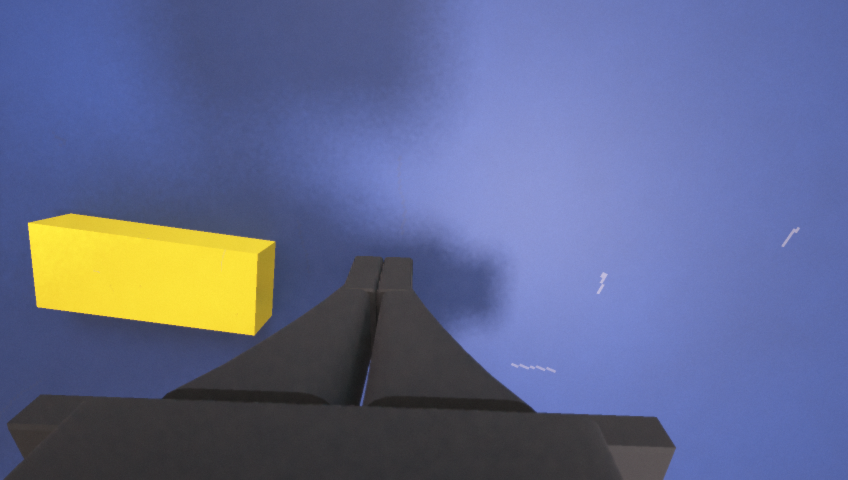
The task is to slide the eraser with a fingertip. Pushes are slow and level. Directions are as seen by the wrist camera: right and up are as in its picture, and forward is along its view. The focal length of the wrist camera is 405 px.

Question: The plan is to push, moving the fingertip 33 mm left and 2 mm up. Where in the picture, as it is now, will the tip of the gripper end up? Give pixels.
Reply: [254, 283]

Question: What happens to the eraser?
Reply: It slides along with almost no turn.
